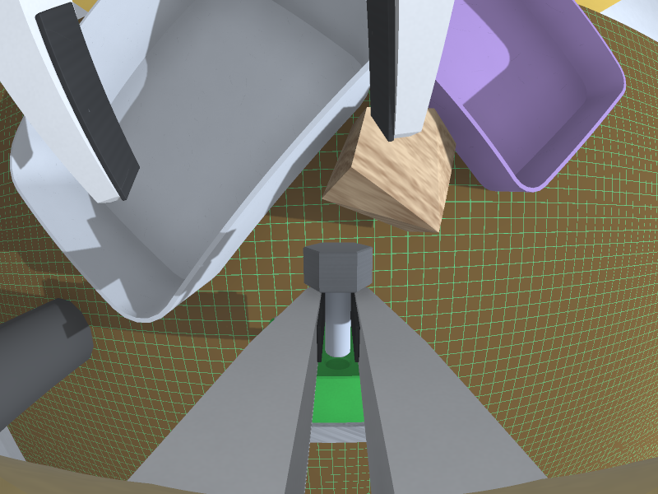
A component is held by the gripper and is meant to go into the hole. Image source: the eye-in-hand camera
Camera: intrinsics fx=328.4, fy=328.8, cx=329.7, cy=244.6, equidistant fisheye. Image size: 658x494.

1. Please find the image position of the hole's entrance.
x=337, y=362
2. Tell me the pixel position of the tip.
x=337, y=352
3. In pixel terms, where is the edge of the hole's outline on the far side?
x=337, y=357
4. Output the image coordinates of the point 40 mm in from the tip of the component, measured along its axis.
x=338, y=255
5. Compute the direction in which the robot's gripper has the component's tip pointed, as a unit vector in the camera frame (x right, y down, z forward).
[0.00, 0.99, 0.16]
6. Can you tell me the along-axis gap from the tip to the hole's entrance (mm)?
7.4 mm
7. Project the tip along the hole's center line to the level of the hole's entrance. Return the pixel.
x=337, y=368
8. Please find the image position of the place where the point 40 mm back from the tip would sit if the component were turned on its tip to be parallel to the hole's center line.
x=338, y=255
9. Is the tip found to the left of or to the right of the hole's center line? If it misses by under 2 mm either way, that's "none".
none
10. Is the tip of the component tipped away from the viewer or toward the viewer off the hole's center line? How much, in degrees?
0°
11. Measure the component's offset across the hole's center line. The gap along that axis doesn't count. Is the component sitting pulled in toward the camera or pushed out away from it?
Pulled in toward the camera, 4.8 mm.
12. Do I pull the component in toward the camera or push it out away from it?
Push it out away from the camera, 4.8 mm.
